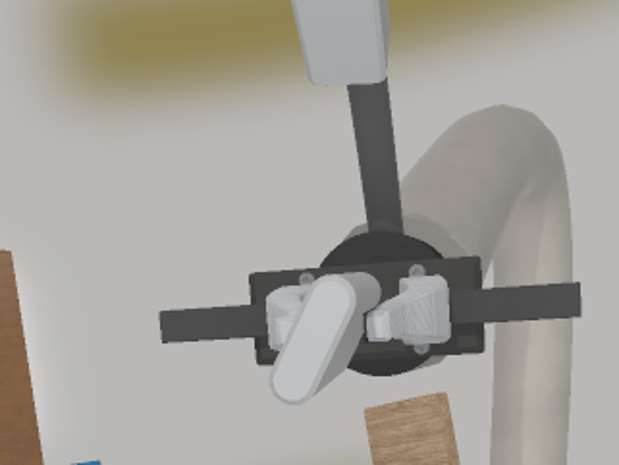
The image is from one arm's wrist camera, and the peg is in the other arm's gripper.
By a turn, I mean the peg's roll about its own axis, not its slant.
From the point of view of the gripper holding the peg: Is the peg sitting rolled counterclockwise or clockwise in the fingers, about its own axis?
counterclockwise

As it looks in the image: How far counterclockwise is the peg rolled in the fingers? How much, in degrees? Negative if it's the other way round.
-30

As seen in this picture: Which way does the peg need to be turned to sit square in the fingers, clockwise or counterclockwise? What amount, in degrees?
30° counterclockwise
